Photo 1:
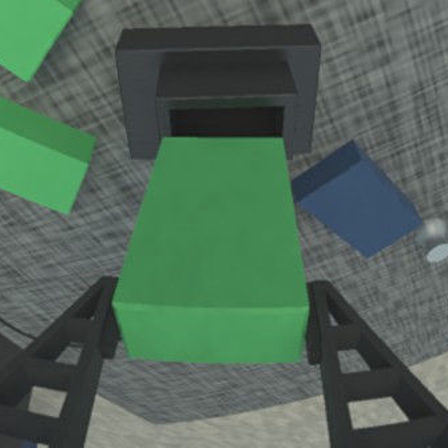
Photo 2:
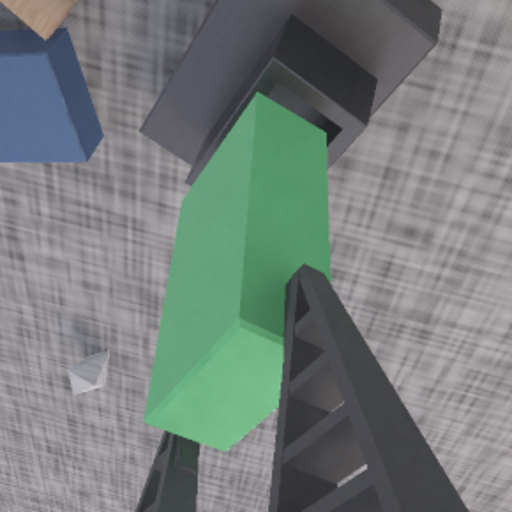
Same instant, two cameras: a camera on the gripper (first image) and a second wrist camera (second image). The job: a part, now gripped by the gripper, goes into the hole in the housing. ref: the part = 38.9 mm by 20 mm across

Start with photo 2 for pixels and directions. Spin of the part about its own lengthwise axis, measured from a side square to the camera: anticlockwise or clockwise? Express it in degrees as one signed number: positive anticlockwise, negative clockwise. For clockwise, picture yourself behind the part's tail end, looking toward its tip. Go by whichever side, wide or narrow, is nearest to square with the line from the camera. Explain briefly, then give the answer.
Across its tip, its midline runs from x=220, y=149 to x=279, y=182
Square to the camera, that would run from x=215, y=163 to x=285, y=169
So it's rolled about 28° clockwise
Answer: -28
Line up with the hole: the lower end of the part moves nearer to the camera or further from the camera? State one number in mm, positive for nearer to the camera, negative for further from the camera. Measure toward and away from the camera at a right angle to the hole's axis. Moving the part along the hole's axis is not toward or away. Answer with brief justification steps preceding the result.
Photo 2: tip at x=250, y=166, hole at x=269, y=157
Photo 1: tip at x=223, y=162, hole at x=227, y=131
Let g be the gap along the axis, d the offset away from photo 2's camera, and s the offset to the right in photo 2
s ≈ -3.8 mm
In photo 2 it looks 3.9 mm out along the axis: 0.58 g + 0.81 d + 0.01 s = 3.9
In photo 1 it looks 10.2 mm out along the axis: 0.6 g - 0.17 d - 0.78 s = 10.2
Solving: g = 11.2 mm, d = -3.1 mm
Answer: -3.1
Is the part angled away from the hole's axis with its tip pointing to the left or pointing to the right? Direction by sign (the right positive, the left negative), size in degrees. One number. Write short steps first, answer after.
Tip at x=250, y=166
50 mm back along its center line: x=239, y=308
If it were straight, that would be at x=199, y=300
The difference has a component of 40.0 px to the right
At about 4.68 px/mm, that's 40.0 / 4.68 = 8.5 mm
Its tail end leans asin(8.5 / 50) = 10° that way, so its tip points to the left
Answer: -10
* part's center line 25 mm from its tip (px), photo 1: x=220, y=206
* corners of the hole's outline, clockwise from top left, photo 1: x=168, y=109, x=284, y=105, x=281, y=151, x=173, y=155
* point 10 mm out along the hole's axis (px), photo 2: x=262, y=178
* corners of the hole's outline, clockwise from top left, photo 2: x=278, y=81, x=343, y=129, x=262, y=220, x=204, y=182
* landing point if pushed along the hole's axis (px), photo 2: x=259, y=142
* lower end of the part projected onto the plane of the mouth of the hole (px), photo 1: x=221, y=142
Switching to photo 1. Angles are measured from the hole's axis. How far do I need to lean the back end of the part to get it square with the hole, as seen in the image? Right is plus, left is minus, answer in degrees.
4°
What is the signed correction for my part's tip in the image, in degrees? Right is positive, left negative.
-4°
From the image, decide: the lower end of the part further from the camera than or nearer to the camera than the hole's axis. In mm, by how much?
4.4 mm further
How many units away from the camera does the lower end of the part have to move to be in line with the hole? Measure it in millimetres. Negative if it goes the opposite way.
-4.4
